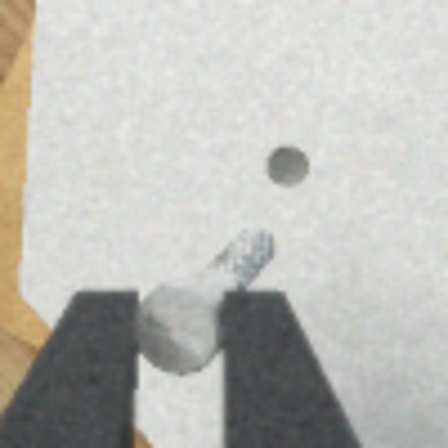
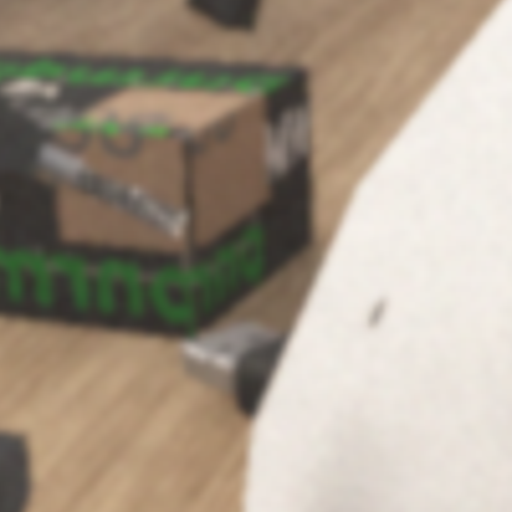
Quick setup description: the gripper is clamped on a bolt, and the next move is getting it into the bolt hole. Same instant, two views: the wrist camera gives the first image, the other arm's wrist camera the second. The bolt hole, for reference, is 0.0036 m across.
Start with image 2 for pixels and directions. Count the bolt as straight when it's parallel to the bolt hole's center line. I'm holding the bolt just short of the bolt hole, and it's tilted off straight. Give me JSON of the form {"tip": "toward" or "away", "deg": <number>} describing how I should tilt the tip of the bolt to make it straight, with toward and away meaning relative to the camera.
{"tip": "away", "deg": 9}
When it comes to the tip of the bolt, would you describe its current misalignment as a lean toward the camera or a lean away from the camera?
Toward
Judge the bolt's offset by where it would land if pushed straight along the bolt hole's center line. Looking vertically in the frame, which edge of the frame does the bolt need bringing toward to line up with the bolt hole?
The top edge
